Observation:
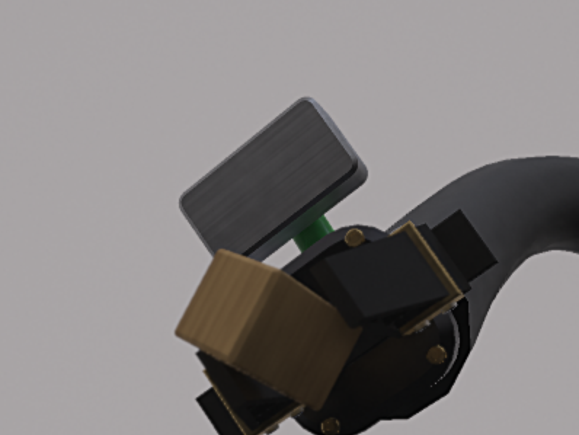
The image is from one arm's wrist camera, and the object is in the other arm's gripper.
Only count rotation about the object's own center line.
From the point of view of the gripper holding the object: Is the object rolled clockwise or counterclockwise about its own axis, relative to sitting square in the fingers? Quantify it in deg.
30° clockwise

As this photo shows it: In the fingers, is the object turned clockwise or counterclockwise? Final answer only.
counterclockwise

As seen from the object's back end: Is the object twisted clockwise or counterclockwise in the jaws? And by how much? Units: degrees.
30° clockwise

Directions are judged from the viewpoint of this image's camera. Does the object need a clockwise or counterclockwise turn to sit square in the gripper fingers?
clockwise
